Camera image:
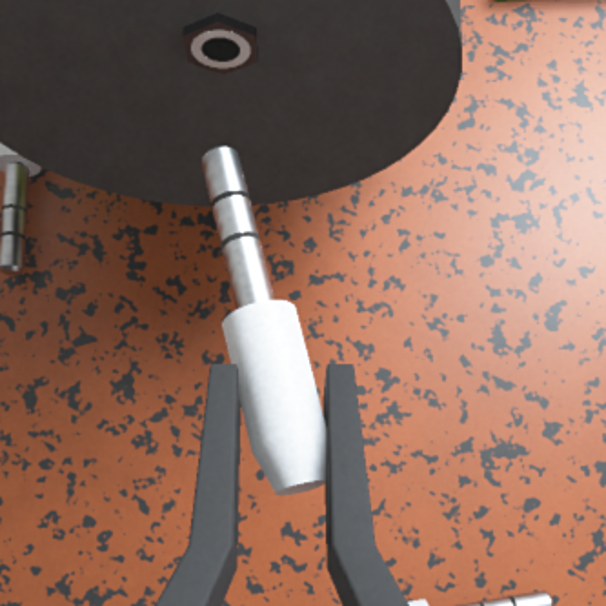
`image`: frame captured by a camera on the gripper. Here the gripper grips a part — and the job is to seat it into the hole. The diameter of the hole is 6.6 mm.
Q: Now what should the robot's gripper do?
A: Swing the part's back end 13 deg left and 6 deg away from the camera, pivoting on its tip. Shift the part 1.4 mm toward the camera. Then slide it straight in.
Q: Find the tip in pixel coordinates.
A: x=218, y=154
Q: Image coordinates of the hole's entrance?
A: x=220, y=49
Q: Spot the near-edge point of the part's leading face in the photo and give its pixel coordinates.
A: x=218, y=146
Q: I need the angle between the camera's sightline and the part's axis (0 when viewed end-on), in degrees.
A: 57
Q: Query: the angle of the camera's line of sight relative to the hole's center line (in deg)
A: 55
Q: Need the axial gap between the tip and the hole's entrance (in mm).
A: 18.3
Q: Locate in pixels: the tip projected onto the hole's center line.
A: x=219, y=149
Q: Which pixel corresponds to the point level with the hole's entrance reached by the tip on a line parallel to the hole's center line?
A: x=220, y=54
